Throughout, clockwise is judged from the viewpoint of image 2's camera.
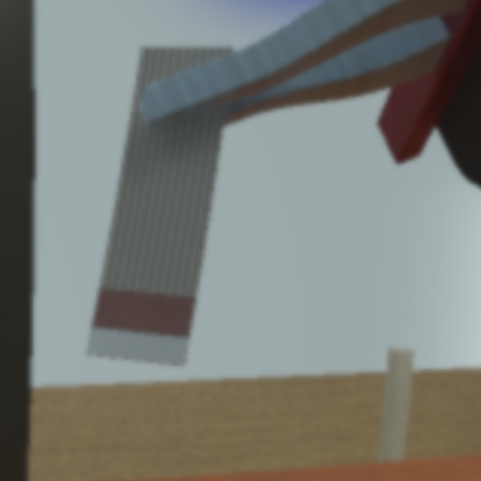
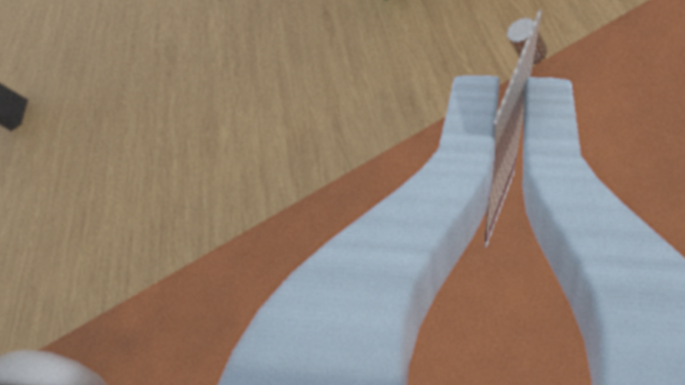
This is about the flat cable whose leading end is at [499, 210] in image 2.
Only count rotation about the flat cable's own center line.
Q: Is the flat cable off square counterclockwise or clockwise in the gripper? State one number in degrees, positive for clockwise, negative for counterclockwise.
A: 16.8

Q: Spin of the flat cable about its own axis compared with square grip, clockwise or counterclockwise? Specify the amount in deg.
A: clockwise, 16.8 degrees
